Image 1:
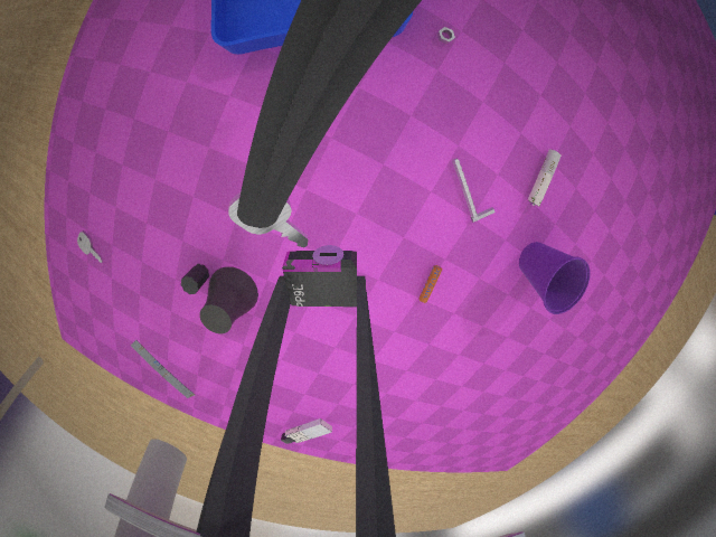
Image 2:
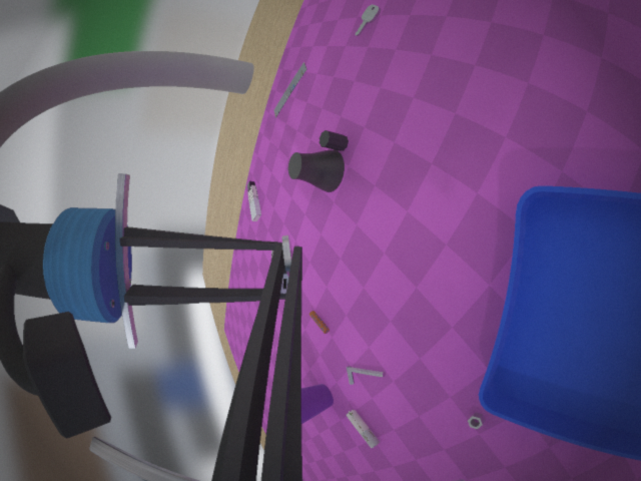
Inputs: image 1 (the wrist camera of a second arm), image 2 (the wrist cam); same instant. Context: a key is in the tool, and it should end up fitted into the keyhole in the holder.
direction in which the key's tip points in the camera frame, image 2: [0.00, 0.34, 0.94]
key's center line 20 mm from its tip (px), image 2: (290, 260)
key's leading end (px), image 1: (305, 244)
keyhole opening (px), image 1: (328, 254)
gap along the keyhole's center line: 2 mm

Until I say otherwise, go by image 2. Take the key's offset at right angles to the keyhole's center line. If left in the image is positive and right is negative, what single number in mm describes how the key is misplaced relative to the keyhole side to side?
-6 mm

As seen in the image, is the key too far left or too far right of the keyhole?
Too far right
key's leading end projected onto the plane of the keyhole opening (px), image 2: (293, 268)
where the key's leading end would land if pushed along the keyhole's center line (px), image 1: (305, 247)
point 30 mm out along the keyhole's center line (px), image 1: (322, 188)

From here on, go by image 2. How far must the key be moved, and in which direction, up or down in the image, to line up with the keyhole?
9 mm down

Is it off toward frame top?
Yes

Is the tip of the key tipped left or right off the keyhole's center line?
right

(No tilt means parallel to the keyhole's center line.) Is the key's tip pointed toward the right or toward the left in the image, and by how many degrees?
Toward the right, 16°
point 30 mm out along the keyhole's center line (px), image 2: (296, 302)

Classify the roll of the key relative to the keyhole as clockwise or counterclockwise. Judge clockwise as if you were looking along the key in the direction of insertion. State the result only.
counterclockwise

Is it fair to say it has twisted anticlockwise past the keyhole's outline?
Yes

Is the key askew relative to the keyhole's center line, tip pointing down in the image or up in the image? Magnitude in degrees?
29 degrees down
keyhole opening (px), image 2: (284, 283)
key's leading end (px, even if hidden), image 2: (294, 269)
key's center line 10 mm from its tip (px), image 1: (290, 233)

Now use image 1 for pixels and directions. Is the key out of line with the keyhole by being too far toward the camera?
No

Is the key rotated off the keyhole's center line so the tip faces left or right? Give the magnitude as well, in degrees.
31 degrees right

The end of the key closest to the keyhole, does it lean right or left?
It leans right.
